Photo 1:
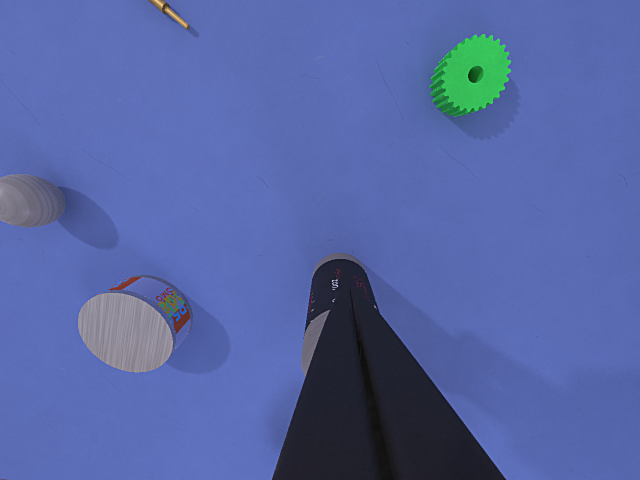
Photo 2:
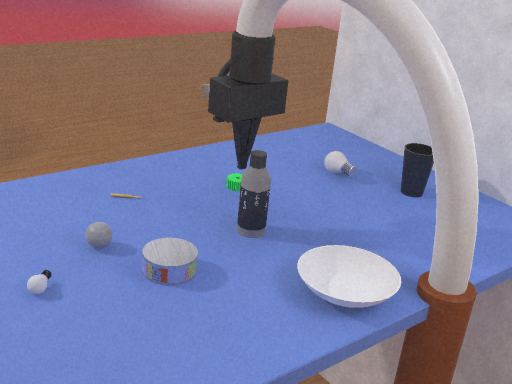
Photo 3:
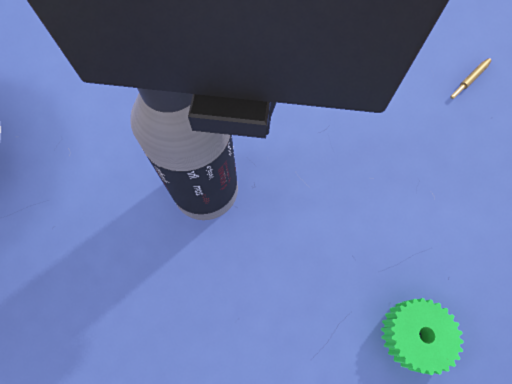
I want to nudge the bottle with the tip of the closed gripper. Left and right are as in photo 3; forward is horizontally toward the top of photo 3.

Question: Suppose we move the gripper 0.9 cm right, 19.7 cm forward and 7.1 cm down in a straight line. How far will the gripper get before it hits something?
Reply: All the way
